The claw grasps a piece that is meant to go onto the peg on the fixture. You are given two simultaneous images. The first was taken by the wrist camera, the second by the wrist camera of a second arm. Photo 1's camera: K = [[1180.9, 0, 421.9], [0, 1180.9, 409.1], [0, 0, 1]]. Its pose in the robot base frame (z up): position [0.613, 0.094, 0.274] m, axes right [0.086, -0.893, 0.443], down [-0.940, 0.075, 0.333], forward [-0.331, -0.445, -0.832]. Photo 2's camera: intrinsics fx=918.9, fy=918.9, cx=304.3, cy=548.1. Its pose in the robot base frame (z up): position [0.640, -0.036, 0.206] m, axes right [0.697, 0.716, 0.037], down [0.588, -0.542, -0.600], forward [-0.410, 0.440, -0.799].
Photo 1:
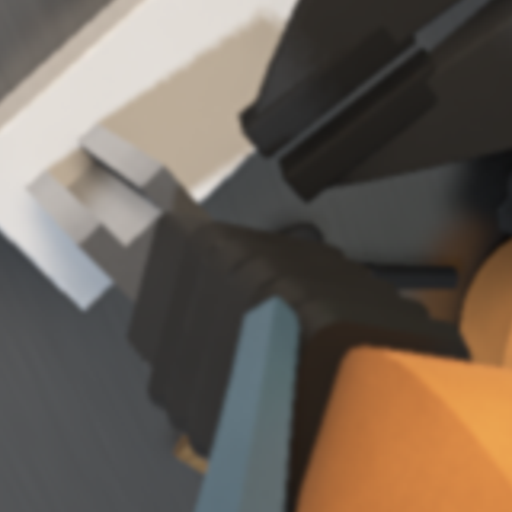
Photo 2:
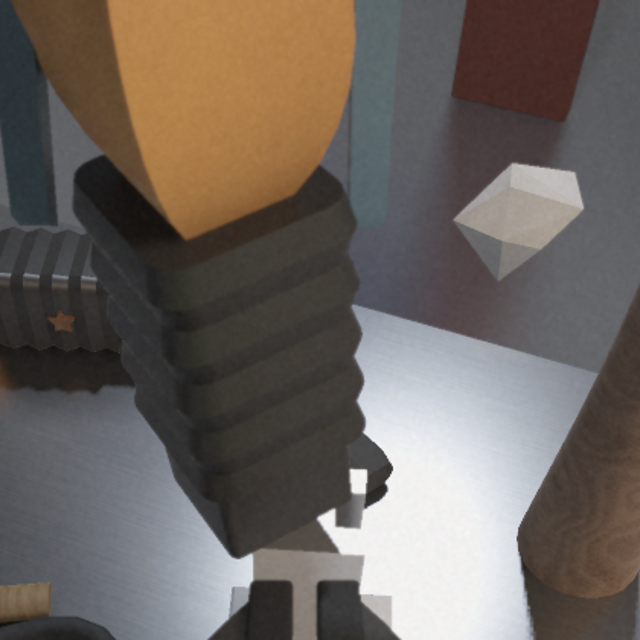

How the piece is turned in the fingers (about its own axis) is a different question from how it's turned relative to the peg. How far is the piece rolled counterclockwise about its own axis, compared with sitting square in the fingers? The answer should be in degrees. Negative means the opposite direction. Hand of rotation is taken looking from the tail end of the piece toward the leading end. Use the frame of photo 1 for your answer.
+30
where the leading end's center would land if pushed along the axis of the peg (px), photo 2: (261, 507)
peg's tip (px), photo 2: (311, 507)
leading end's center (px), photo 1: (207, 289)
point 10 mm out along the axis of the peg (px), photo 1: (176, 260)
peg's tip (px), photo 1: (160, 247)
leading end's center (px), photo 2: (261, 486)
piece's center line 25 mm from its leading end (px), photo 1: (267, 342)
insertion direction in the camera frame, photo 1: [-0.44, -0.33, 0.83]
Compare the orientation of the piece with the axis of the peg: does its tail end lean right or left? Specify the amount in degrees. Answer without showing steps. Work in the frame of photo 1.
4 deg right
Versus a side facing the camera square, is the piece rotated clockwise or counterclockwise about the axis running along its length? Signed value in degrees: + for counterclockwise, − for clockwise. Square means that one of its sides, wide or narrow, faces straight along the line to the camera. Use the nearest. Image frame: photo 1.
+29
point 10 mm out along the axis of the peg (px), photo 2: (313, 470)
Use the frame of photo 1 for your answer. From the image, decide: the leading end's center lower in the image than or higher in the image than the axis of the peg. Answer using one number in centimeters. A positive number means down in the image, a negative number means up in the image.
+0.7
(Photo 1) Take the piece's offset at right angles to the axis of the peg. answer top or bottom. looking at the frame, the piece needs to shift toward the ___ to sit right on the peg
top
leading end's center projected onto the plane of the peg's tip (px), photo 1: (197, 281)
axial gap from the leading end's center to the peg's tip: 0.6 cm
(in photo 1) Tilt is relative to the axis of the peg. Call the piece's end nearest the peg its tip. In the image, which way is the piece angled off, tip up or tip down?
Tip up
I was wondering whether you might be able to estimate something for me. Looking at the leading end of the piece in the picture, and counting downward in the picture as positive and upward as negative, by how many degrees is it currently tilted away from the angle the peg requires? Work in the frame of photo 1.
-5°
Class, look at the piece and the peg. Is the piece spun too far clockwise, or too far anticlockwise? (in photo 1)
anticlockwise
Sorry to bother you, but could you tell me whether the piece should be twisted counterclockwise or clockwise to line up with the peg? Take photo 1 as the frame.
Clockwise
